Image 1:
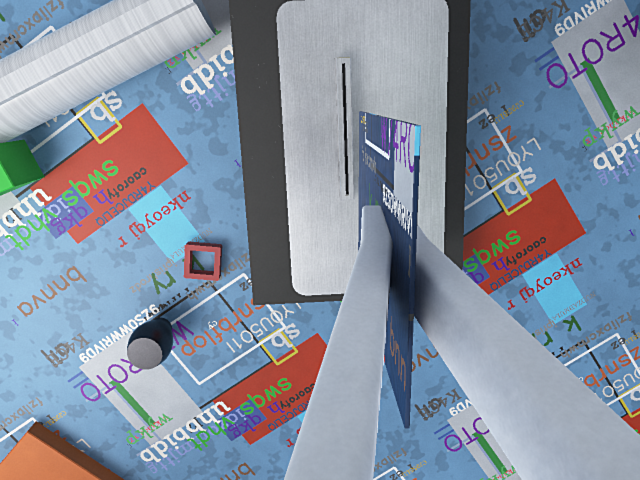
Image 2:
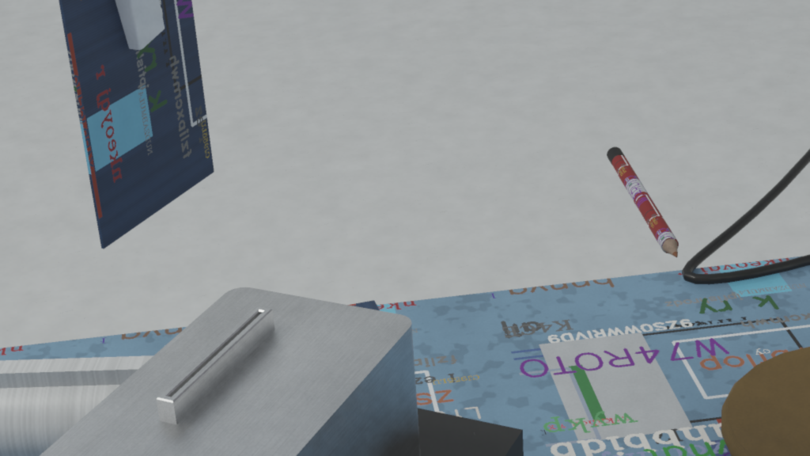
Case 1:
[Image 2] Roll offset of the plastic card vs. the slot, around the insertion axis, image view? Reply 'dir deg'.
cw 2

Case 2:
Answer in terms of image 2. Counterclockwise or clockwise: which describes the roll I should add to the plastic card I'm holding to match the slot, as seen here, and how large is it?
Counterclockwise, 2°.

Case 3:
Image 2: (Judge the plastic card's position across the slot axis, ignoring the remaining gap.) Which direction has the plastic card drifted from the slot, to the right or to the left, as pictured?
It has drifted to the left.

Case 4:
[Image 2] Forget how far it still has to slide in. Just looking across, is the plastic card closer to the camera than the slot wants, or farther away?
closer

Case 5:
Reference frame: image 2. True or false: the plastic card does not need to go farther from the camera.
False

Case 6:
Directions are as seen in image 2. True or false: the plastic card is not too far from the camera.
True
